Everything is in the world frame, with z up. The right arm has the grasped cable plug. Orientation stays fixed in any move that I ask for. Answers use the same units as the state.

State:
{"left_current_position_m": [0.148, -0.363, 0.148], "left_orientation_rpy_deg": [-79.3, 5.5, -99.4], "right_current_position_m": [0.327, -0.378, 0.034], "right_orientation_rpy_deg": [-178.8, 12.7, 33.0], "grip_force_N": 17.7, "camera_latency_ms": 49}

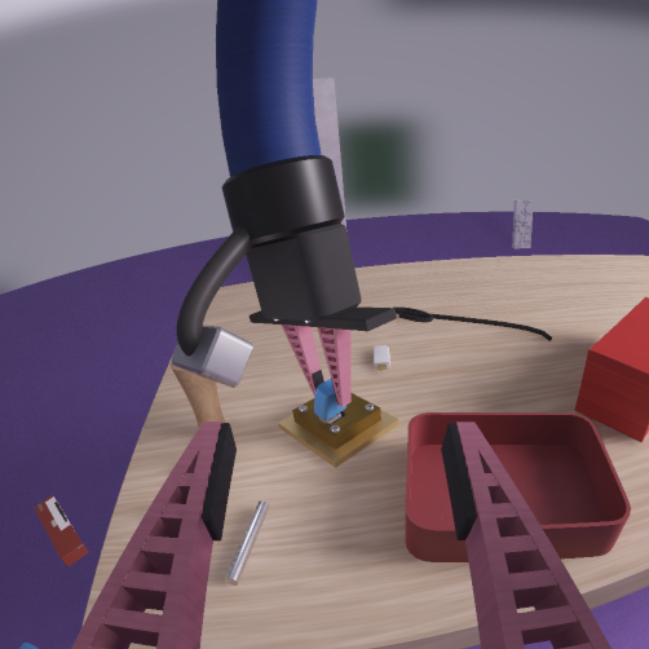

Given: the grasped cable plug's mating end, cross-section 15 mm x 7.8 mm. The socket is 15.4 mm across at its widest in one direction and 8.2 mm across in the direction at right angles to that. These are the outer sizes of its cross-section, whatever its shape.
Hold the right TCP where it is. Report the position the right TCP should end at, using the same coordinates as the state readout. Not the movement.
[0.327, -0.378, 0.034]
